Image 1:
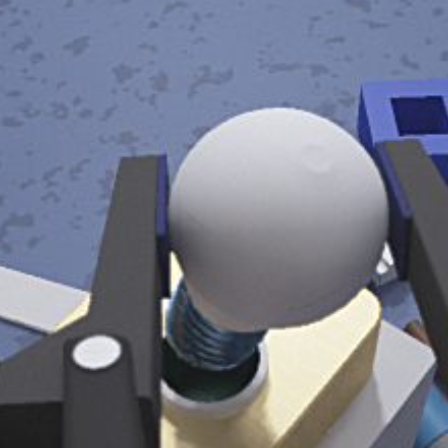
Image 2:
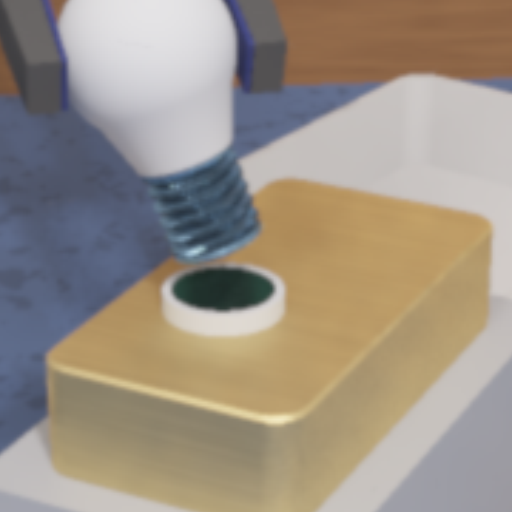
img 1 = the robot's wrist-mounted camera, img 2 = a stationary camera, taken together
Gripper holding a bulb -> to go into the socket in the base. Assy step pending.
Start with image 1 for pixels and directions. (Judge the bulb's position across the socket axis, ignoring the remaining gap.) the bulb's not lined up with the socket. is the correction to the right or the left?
to the left
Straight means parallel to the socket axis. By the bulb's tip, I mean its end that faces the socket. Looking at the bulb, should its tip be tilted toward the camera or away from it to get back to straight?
toward
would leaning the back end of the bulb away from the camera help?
yes
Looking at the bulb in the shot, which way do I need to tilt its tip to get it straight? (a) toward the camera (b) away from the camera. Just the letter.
a
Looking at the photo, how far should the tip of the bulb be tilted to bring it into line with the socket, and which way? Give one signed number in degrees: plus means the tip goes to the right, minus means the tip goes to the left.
17°
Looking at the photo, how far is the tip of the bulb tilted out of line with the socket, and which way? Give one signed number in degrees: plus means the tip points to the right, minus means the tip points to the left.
-17°
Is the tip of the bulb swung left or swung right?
It's swung left.
